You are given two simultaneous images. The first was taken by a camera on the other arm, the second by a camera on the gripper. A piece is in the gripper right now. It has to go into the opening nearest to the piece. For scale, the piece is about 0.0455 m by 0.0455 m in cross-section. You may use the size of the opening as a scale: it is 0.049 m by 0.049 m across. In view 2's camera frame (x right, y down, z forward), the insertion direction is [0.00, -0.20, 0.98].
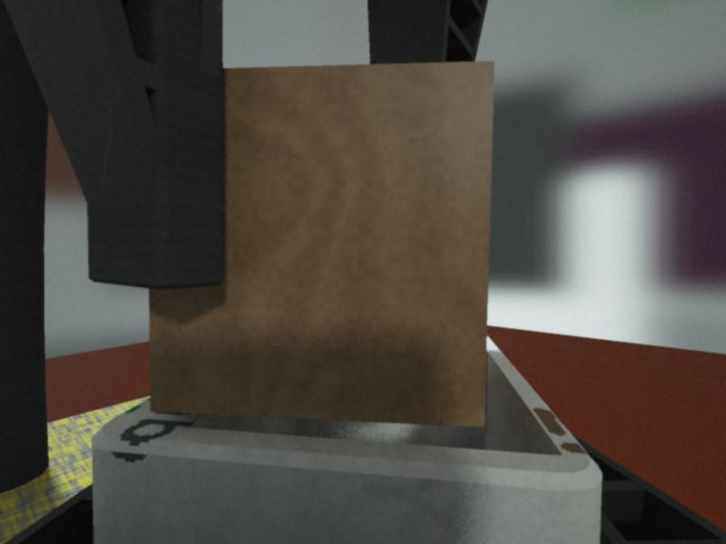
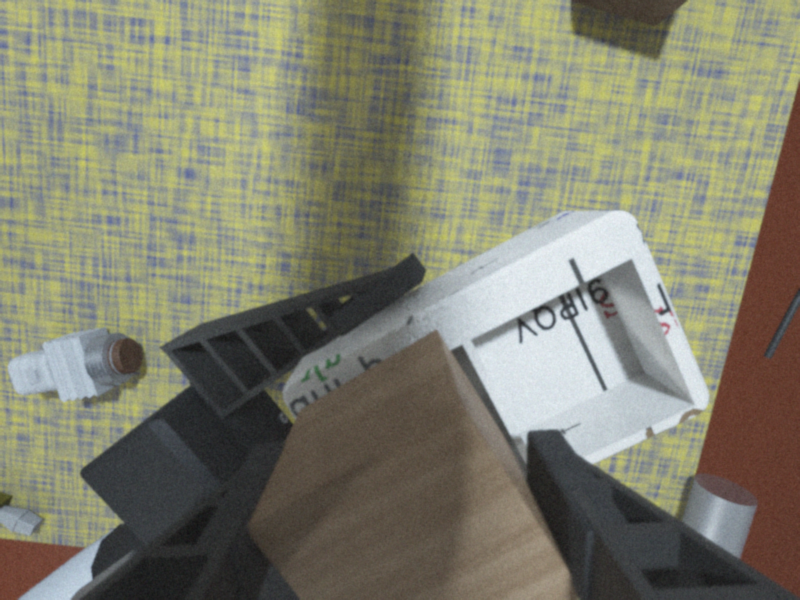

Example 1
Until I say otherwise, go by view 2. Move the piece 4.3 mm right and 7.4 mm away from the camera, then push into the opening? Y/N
No. Roll the piece 3° clockwise, as seen from its tail end. Then make that move, and guide it straight in.

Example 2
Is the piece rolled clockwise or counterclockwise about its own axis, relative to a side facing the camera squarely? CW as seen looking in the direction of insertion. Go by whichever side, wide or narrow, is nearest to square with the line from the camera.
counterclockwise

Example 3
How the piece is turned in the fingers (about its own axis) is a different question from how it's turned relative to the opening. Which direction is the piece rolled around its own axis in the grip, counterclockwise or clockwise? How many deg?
counterclockwise, 29°
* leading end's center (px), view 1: (335, 368)
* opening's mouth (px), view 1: (379, 378)
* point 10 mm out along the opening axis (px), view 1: (380, 327)
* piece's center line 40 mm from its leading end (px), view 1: (337, 159)
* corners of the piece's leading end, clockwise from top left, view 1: (150, 412), (260, 338), (440, 344), (484, 428)
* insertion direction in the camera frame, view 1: [-0.01, 1.00, 0.05]
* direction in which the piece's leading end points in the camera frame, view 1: [-0.01, 1.00, 0.04]
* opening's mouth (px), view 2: (425, 450)
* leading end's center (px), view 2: (409, 432)
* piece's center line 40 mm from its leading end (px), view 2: (416, 536)
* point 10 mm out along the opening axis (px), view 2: (428, 470)
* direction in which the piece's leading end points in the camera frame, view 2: [0.00, -0.20, 0.98]
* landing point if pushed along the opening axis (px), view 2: (409, 429)
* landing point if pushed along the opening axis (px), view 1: (335, 378)

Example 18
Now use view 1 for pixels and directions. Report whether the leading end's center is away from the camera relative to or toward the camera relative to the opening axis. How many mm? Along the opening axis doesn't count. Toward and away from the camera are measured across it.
away, 0.2 mm

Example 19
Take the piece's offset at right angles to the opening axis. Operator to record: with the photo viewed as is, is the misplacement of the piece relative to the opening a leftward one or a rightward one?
Leftward

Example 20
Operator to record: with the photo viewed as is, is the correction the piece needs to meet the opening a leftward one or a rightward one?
Rightward
